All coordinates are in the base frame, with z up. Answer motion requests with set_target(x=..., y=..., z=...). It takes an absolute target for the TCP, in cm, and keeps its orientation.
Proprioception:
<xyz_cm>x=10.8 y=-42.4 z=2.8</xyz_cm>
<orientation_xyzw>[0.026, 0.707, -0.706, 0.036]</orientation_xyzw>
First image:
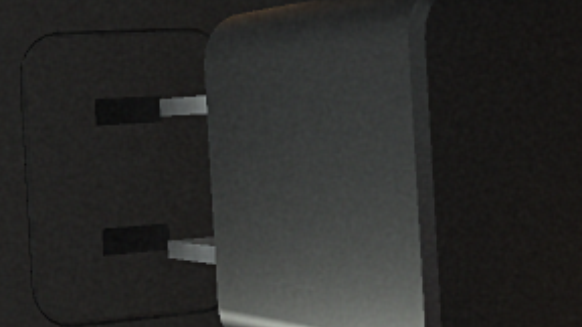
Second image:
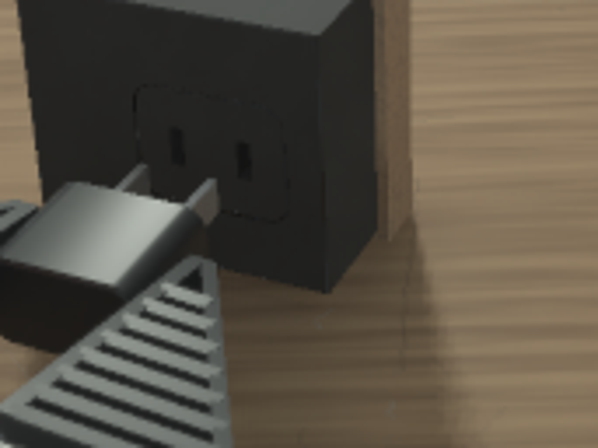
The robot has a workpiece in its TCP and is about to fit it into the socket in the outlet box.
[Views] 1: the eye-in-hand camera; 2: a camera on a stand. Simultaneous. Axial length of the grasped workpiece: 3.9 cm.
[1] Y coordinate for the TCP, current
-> -42.4 cm

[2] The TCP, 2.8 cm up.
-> set_target(x=10.8, y=-42.4, z=5.6)
